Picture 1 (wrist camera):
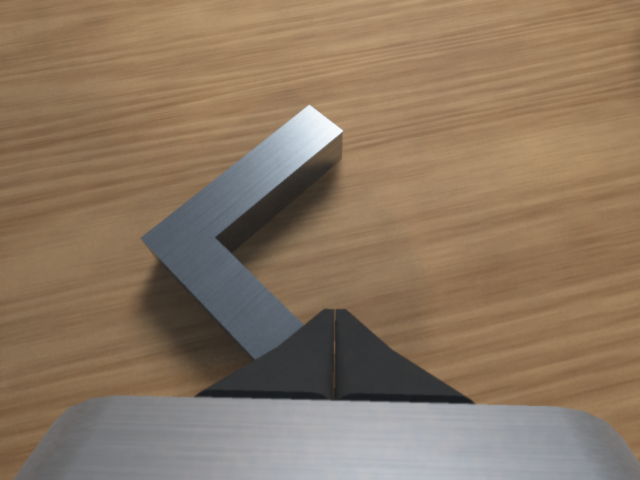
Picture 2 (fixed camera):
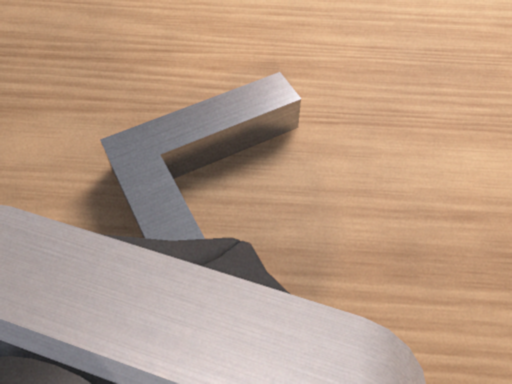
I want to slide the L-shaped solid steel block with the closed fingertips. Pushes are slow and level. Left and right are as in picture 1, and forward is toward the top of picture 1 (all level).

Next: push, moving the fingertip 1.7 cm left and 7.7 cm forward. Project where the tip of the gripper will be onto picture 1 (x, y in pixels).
[287, 117]

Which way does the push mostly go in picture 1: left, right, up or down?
up

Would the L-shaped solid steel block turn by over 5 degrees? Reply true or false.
true

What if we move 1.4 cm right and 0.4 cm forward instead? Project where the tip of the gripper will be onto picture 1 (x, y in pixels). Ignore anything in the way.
[380, 301]

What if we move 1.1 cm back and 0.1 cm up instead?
[335, 351]

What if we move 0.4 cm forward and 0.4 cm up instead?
[334, 298]
